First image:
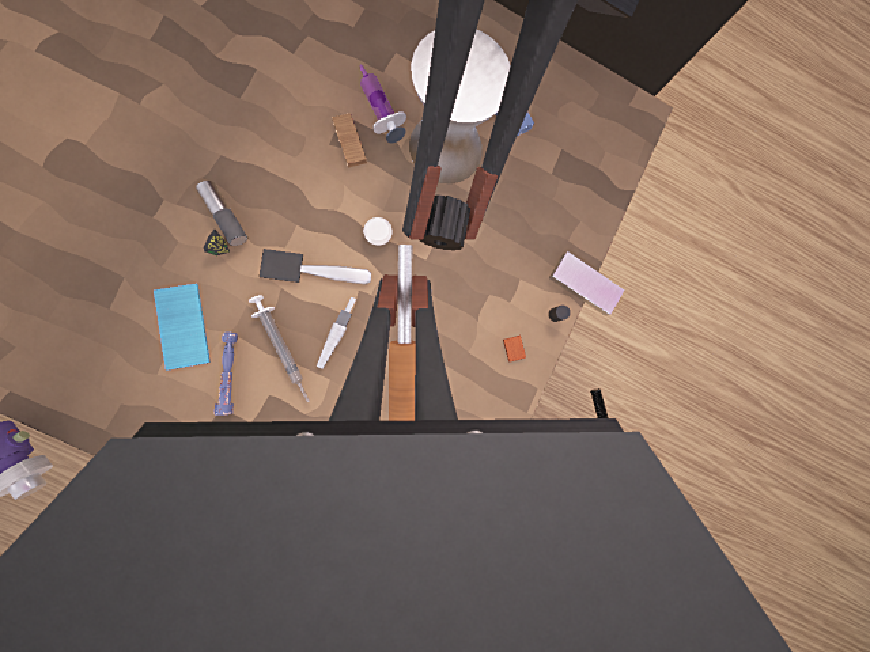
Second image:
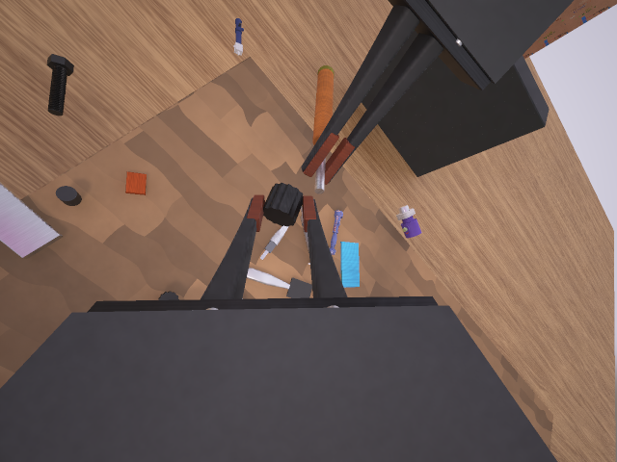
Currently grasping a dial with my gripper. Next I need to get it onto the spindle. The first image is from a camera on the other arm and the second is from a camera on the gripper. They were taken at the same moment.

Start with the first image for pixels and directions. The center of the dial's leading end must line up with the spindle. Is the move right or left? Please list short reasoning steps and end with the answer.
Leading end at (440, 243), spindle at (405, 245)
Gap along the axis ≈ 2.7 mm
Pushed straight on, it lands at (440, 249)
Its miss has a component of 35.1 px right
Scale that way ≈ 2.25 px/mm
Offset = 35.1 / 2.25 = 15.6 mm
Answer: left

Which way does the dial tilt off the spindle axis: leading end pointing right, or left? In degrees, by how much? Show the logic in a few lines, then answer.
Leading end at (440, 243)
10 mm back along its center line: (444, 222)
If it were straight, that would be at (440, 220)
The difference has a component of 3.9 px right
At about 2.17 px/mm, that's 3.9 / 2.17 = 1.8 mm
Its rear end leans asin(1.8 / 10) = 10° that way, so its leading end points left
Answer: left, 10°

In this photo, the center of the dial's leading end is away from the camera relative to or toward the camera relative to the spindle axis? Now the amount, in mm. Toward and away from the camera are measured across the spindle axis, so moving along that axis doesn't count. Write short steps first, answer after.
The first image: leading end at (440, 243), spindle at (405, 245)
The second image: leading end at (288, 193), spindle at (319, 191)
Let g be the gap along the axis, d the offset away from the first image's camera, and s the offset to the right in the first image
s ≈ 15.6 mm
In the first image it looks 1.6 mm out along the axis: 1.0 g - 0.1 d = 1.6
In the second image it looks -19.6 mm across the axis (right is positive): -0.58 d - 0.81 s = -19.6
Solving: g = 2.8 mm, d = 12.0 mm
Answer: away, 12.0 mm

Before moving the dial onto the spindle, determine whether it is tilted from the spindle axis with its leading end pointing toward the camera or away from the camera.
toward
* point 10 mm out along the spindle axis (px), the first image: (405, 221)
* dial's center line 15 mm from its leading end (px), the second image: (280, 213)
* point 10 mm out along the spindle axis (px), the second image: (318, 204)
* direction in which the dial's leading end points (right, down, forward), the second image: [0.29, -0.86, 0.41]
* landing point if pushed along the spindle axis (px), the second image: (288, 190)
